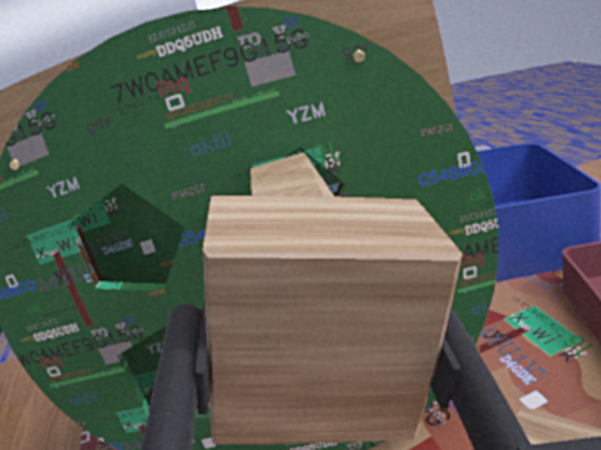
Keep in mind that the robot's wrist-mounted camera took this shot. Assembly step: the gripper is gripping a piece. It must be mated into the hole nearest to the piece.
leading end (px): (287, 194)
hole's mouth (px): (296, 197)
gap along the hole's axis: 2.7 mm
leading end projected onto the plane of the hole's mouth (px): (287, 192)
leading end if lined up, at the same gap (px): (297, 199)

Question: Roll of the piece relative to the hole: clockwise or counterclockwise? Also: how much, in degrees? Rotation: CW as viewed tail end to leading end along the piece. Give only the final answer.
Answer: clockwise, 16 degrees

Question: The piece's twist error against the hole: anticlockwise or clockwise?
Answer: The twist error is clockwise.

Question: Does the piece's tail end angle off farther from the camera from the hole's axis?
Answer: yes

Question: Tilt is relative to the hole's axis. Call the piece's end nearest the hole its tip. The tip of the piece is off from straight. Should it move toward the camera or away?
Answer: away

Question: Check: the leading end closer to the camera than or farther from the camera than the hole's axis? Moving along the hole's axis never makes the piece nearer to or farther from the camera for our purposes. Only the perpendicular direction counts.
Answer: closer

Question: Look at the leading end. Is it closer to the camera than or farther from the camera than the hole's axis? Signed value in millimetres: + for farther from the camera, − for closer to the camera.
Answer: -2.5
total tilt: 2 degrees
